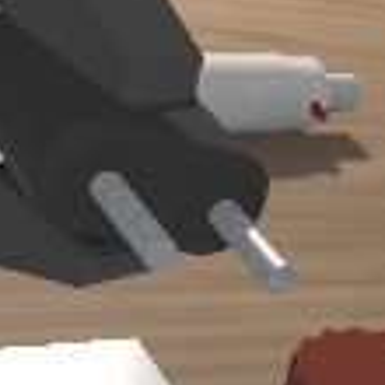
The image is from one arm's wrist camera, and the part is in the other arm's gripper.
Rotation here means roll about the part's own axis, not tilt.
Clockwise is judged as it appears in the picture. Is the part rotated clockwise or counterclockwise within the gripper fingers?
Clockwise
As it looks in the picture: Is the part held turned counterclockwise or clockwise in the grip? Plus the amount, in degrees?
15° clockwise
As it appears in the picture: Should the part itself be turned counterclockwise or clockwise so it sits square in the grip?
Counterclockwise
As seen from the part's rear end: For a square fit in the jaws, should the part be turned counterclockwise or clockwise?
Clockwise
